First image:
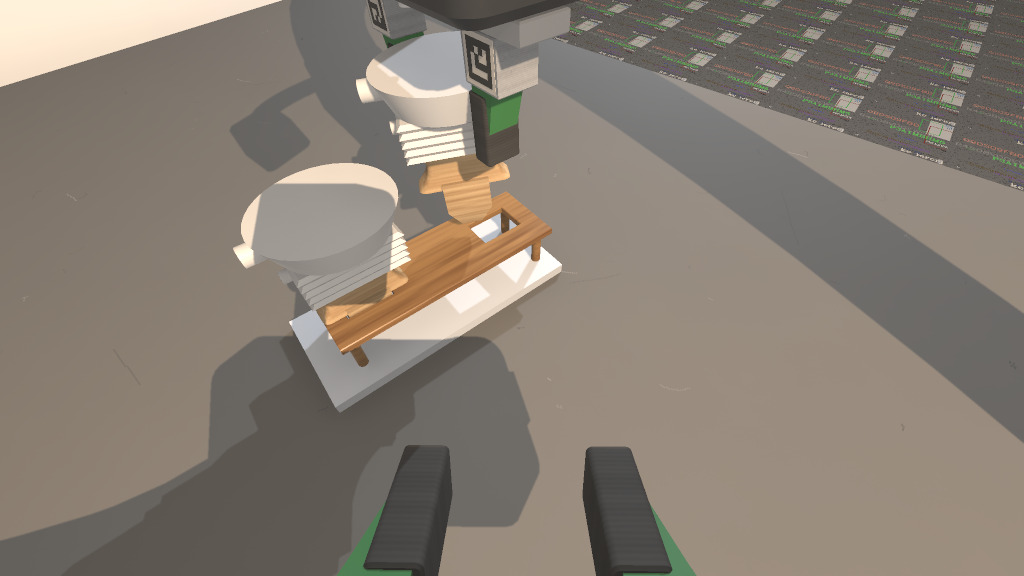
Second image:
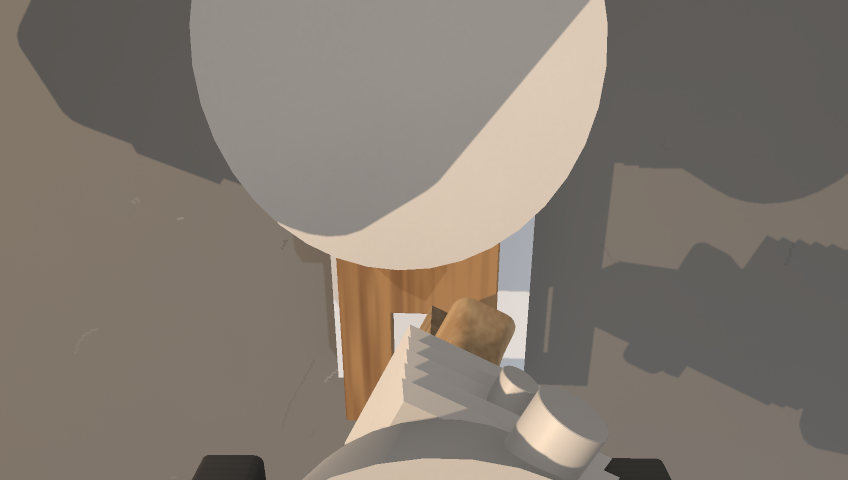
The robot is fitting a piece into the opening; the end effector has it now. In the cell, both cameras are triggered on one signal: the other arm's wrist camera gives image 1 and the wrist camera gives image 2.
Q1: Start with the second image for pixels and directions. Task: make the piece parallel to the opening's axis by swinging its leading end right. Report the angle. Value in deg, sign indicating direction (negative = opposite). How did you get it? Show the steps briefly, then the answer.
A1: Leading end at (441, 335)
30 mm back along its center line: (438, 412)
If it were straight, that would be at (434, 419)
The difference has a component of 3.6 px right
At about 5.45 px/mm, that's 3.6 / 5.45 = 0.7 mm
Its back end leans asin(0.7 / 30) = 1° that way, so its leading end points left
Final answer: 1
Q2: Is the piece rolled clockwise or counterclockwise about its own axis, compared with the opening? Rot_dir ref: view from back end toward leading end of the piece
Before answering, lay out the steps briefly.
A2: Across its leading end, its midline runs from (427, 328) to (454, 341)
Matched to the opening, that would run from (426, 334) to (455, 335)
So it's rolled about 27° clockwise
Final answer: clockwise
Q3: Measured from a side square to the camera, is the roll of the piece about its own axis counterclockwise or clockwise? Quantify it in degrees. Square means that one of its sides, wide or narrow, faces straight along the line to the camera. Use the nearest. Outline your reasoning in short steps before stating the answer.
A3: Across its leading end, its midline runs from (427, 328) to (454, 341)
Square to the camera, that would run from (426, 334) to (455, 335)
So it's rolled about 26° clockwise
Final answer: 26° clockwise
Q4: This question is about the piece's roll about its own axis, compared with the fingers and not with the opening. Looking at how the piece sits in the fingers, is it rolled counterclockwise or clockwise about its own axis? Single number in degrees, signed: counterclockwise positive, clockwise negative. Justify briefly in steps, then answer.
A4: Across its leading end, its midline runs from (427, 328) to (454, 341)
Square in the fingers, that would run from (426, 334) to (455, 335)
So it's rolled about 27° clockwise
Final answer: -27
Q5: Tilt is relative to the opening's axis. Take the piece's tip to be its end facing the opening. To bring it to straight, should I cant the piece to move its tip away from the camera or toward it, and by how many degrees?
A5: Tip toward the camera, 3°
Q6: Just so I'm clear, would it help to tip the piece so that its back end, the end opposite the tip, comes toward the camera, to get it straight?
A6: No
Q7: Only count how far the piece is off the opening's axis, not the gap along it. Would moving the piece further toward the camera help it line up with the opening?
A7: No
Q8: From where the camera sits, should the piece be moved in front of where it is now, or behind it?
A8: behind
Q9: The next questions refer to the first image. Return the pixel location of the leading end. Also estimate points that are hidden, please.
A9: (471, 217)
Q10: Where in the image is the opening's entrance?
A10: (493, 224)
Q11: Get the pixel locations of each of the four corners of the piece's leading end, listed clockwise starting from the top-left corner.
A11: (461, 214), (480, 210), (482, 219), (462, 223)
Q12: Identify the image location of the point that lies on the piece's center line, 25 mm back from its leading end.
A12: (463, 176)
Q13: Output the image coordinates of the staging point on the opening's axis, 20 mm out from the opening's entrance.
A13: (492, 193)
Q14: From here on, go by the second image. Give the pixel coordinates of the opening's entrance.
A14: (424, 353)
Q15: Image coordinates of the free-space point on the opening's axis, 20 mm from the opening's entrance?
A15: (418, 403)
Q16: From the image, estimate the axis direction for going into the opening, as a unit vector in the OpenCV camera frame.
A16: [0.07, -0.36, 0.93]
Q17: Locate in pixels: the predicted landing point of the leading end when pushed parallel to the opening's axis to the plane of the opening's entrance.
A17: (442, 318)
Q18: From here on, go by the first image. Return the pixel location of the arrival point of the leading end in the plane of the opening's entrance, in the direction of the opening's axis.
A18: (472, 228)
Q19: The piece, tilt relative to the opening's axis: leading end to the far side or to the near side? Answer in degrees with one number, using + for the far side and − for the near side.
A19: 0
